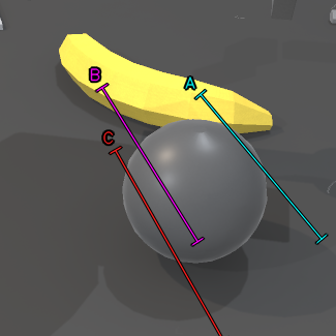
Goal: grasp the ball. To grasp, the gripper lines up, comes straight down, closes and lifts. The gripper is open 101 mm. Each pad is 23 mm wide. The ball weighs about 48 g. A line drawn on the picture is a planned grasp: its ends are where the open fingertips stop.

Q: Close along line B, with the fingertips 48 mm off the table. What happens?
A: It slips out of the fingers as they lift.
